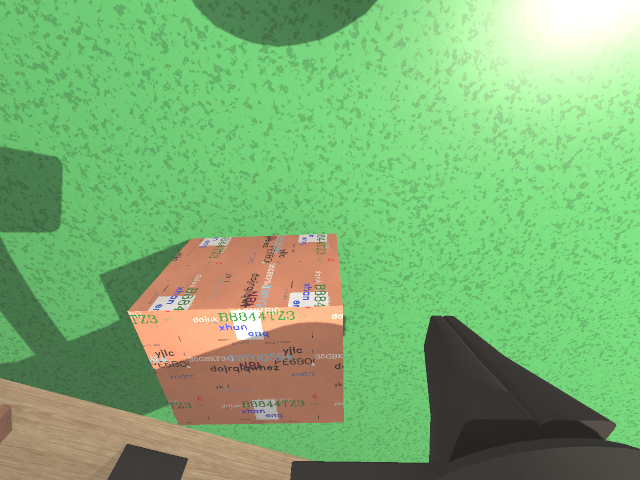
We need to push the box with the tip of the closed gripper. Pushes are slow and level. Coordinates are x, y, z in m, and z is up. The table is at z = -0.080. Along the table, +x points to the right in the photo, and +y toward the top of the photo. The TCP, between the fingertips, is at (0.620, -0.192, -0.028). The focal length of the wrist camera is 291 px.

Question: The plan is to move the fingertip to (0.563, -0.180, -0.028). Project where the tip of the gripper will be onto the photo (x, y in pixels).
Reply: (294, 307)

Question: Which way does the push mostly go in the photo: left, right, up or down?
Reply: left

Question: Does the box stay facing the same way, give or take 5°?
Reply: No
